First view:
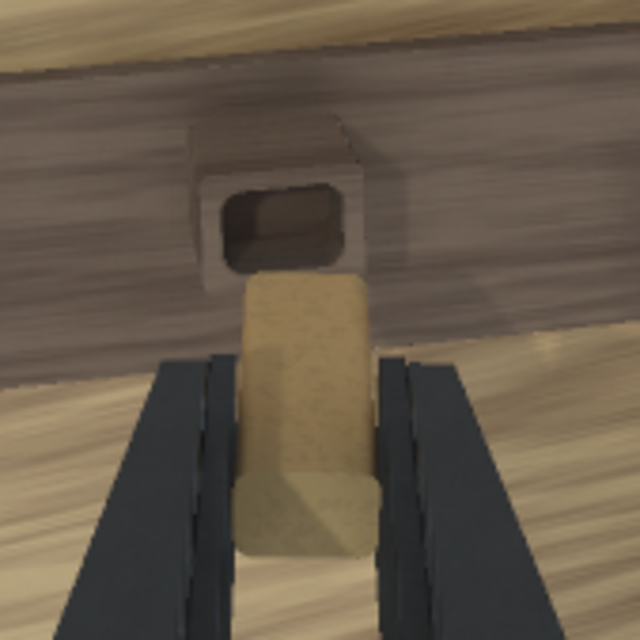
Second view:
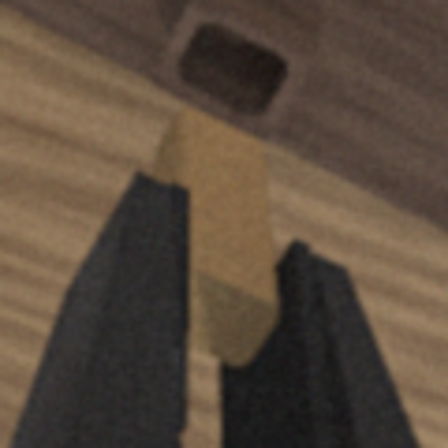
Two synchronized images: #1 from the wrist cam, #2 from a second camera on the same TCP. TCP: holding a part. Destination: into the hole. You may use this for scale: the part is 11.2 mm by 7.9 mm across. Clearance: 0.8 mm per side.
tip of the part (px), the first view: (305, 310)
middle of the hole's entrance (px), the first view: (283, 230)
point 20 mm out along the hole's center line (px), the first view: (316, 319)
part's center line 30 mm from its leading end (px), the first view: (306, 499)
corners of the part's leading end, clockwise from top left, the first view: (245, 272), (366, 273), (364, 348), (245, 347)
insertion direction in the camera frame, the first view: [-0.16, -0.40, 0.90]
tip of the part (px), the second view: (209, 151)
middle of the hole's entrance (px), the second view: (231, 70)
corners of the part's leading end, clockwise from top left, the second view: (182, 103), (269, 145), (236, 198), (149, 158)
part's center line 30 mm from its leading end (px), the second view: (211, 303)
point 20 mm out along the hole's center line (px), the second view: (207, 136)
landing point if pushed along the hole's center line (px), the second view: (234, 82)
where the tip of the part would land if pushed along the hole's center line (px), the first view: (273, 220)

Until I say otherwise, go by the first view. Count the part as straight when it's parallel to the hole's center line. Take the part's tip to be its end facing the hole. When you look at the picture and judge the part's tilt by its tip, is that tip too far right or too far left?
The tip is too far right.

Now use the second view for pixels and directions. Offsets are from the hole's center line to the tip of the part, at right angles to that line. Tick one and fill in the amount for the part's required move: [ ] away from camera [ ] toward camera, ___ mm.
Toward camera, 1.4 mm
